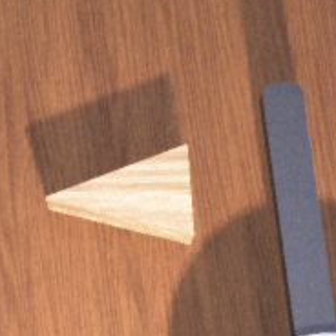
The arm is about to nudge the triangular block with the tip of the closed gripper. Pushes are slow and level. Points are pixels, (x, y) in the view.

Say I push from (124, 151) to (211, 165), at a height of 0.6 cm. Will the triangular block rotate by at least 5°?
Yes.
